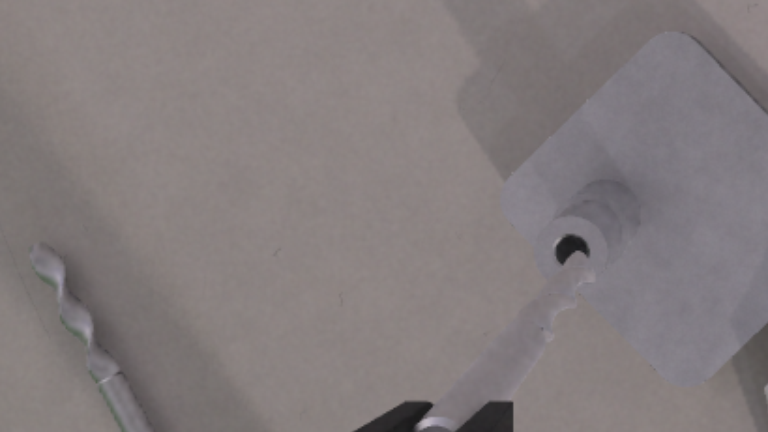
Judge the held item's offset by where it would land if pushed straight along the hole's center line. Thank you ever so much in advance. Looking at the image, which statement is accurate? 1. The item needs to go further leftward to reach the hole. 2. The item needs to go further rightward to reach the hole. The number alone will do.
1
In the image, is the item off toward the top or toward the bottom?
Top
